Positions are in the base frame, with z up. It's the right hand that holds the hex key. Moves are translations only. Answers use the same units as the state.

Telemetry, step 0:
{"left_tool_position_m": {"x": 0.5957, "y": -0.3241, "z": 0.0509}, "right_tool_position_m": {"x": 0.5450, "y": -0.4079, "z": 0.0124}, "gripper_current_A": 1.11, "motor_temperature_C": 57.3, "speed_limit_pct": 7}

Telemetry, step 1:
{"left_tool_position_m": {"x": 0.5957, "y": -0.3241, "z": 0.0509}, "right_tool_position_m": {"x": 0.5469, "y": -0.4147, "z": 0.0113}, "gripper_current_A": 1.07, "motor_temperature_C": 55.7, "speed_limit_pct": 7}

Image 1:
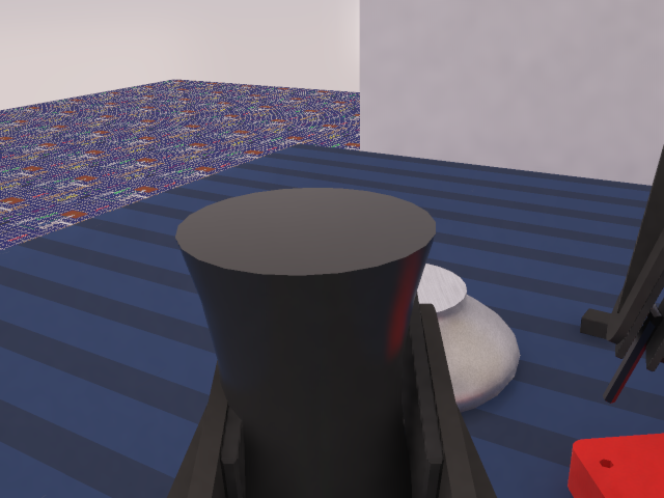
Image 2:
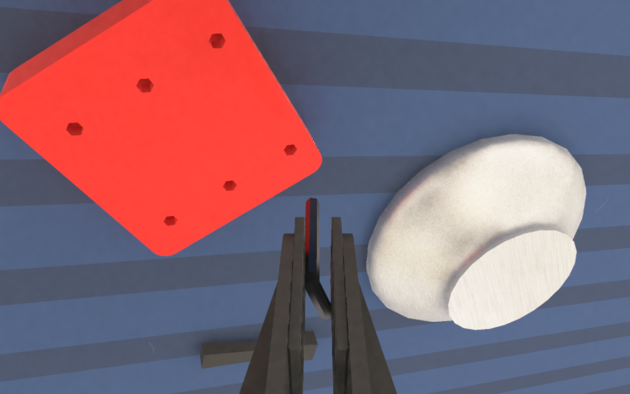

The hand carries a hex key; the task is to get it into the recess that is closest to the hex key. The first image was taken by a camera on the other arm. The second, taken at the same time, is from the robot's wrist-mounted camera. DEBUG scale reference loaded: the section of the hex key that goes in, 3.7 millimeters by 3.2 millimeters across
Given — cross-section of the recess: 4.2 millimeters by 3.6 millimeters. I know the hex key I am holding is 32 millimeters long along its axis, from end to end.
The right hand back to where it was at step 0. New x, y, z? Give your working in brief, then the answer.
Now at {"x": 0.5469, "y": -0.4147, "z": 0.0113}
Move by {"x": -0.0019, "y": 0.0068, "z": 0.0011}
x: 0.5469 - 0.0019 = 0.5450
y: -0.4147 + 0.0068 = -0.4079
z: 0.0113 + 0.0011 = 0.0124
=> {"x": 0.5450, "y": -0.4079, "z": 0.0124}
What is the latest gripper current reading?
1.07 A
